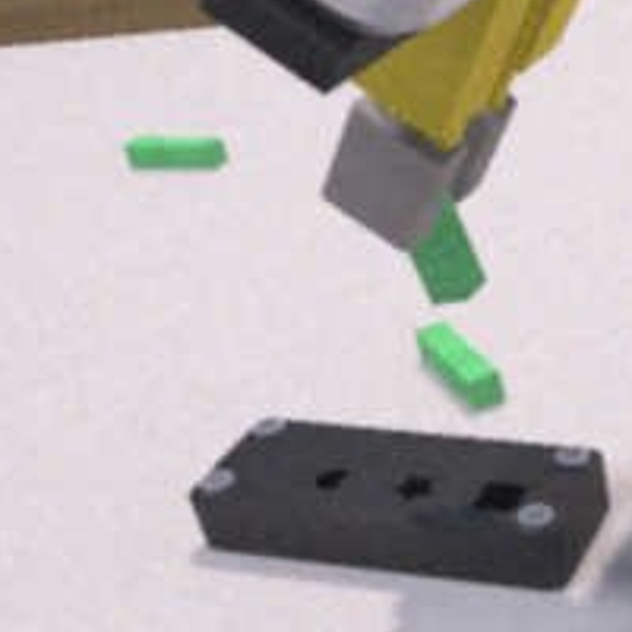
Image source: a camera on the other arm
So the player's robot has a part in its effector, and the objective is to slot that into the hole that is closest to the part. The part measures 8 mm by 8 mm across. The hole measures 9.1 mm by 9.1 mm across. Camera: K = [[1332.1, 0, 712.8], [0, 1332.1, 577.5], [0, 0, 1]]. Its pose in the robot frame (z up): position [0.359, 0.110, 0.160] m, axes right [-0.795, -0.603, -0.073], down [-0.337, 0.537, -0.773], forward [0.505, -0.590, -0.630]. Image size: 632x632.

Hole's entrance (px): (500, 496)
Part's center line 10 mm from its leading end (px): (437, 241)
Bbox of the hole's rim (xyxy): [469, 481, 530, 513]
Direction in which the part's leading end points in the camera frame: [0.29, 0.77, 0.56]
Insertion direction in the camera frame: [0.07, 0.77, 0.63]
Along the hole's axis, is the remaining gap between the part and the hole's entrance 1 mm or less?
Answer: No
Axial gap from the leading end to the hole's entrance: 40.3 mm
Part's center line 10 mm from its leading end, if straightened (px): (448, 240)
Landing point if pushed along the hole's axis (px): (499, 478)
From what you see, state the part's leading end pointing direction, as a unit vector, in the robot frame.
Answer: [-0.21, -0.09, -0.97]
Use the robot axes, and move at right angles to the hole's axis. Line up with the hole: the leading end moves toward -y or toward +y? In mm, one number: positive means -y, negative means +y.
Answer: -4.4
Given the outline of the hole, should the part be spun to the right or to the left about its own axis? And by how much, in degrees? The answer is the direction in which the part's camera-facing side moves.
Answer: Unclear from this view: somewhere between 13 degrees left and 19 degrees right. I'd look again from closer, or from another side.
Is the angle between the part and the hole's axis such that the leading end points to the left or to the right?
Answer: Right
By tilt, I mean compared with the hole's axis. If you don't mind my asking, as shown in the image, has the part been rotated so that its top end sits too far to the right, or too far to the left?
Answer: Its top end sits 12° too far to the left.
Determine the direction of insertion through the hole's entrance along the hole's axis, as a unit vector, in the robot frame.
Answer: [0.00, 0.00, -1.00]
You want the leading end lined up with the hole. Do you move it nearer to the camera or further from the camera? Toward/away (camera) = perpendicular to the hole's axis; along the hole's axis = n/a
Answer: Nearer
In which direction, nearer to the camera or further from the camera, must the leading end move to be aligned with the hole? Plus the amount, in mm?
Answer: Nearer, 6.2 mm
